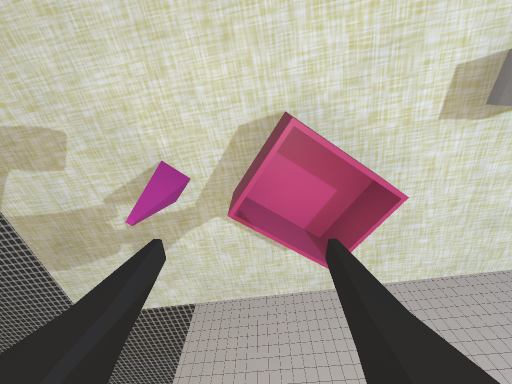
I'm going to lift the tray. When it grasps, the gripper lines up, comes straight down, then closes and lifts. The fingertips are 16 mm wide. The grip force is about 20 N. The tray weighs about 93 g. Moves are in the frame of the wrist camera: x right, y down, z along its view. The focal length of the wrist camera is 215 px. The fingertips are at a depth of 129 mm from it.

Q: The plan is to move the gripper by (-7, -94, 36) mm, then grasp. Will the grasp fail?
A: Yes

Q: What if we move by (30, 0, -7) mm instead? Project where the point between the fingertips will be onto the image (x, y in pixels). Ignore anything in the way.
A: (296, 251)

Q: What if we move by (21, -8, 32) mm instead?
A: (275, 226)
